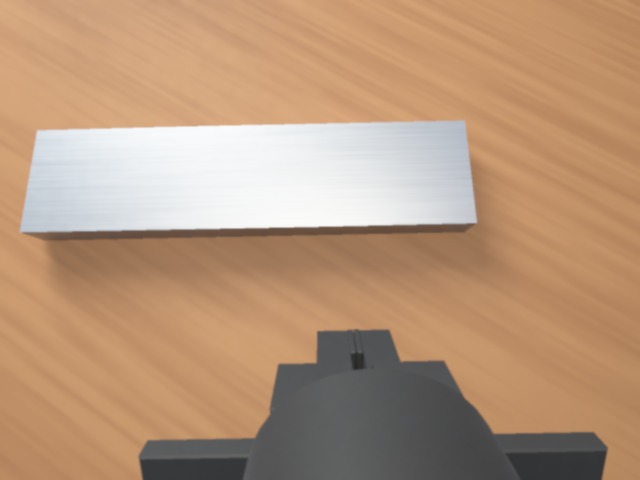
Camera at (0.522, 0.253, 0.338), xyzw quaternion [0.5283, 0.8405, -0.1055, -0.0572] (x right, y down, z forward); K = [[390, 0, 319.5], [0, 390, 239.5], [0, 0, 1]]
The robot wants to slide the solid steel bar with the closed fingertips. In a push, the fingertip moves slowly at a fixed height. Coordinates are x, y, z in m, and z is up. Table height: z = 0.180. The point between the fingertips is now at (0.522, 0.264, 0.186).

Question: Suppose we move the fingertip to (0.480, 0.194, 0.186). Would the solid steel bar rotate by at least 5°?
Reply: No

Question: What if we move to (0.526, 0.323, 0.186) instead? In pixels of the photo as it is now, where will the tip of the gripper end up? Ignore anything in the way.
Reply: (499, 437)

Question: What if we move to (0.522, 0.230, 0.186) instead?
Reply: (272, 309)
